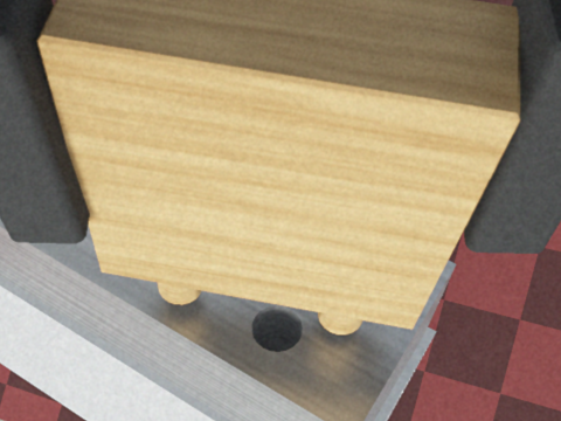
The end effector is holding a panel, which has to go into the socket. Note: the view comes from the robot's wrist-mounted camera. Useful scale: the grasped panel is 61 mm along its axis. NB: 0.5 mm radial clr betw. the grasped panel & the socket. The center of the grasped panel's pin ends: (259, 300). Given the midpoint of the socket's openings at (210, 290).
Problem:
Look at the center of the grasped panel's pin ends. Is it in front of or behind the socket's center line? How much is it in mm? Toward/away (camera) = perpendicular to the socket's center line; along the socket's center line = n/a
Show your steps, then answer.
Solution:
Tip at (259, 300), socket at (210, 290)
Gap along the axis ≈ 3.1 mm
Pushed straight in, it lands at (259, 309)
Its miss has a component of 21.0 px toward the viewer
Scale that way ≈ 5.04 px/mm
Offset = 21.0 / 5.04 = 4.2 mm
So: In front, 4.2 mm

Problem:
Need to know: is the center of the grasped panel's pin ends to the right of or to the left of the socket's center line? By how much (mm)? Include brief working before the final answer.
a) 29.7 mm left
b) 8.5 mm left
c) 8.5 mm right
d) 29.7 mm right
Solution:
Tip at (259, 300), socket at (210, 290)
Gap along the axis ≈ 3.1 mm
Pushed straight in, it lands at (259, 309)
Its miss has a component of 48.4 px to the right
Scale that way ≈ 5.72 px/mm
Offset = 48.4 / 5.72 = 8.5 mm
So: c

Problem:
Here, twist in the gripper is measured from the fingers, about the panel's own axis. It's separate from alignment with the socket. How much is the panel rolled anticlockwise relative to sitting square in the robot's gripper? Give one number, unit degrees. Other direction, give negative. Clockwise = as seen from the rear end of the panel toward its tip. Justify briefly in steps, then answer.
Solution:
Across its tip, its midline runs from (159, 282) to (361, 319)
Square in the fingers, that would run from (156, 295) to (362, 305)
So it's rolled about 9° clockwise
So: -9

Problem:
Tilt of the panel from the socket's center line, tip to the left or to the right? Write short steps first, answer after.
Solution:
Tip at (259, 300)
50 mm back along its center line: (279, 94)
If it were straight, that would be at (263, 92)
The difference has a component of 16.4 px to the right
At about 8.87 px/mm, that's 16.4 / 8.87 = 1.8 mm
Its rear end leans asin(1.8 / 50) = 2° that way, so its tip points to the left
So: Left

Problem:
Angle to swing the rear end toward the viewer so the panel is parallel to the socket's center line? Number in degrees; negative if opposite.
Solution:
-1

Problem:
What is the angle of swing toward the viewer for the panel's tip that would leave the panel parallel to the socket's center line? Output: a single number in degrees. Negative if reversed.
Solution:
1

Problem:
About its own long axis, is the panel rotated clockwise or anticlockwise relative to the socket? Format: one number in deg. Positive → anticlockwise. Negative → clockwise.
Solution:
22

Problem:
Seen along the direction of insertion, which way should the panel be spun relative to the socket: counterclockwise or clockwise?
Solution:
It should be spun clockwise.
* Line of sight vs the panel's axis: 28 deg
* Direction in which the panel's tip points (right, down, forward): [-0.03, 0.50, 0.87]
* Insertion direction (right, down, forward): [0.00, 0.50, 0.86]
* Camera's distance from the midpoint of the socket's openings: 13.3 cm
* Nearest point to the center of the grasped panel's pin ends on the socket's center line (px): (209, 281)
